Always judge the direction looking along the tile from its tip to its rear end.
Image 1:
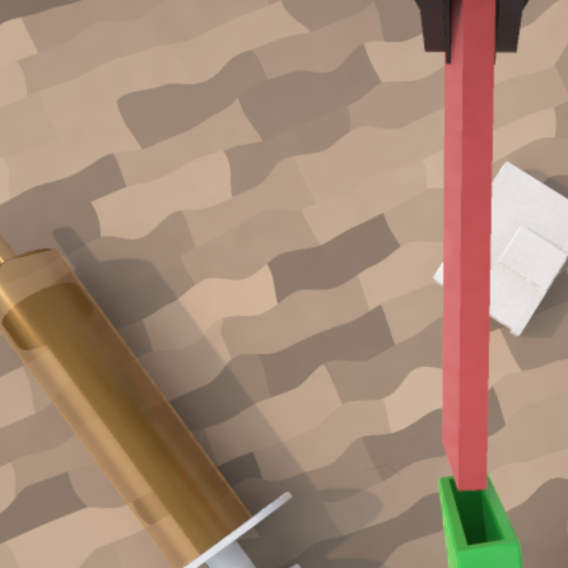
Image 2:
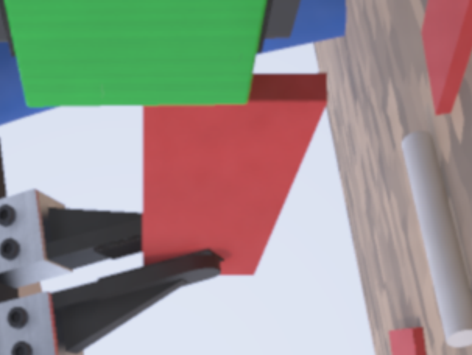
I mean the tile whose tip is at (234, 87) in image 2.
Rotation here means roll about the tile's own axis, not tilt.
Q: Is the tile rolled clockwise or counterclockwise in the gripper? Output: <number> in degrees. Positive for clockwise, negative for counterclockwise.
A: 7
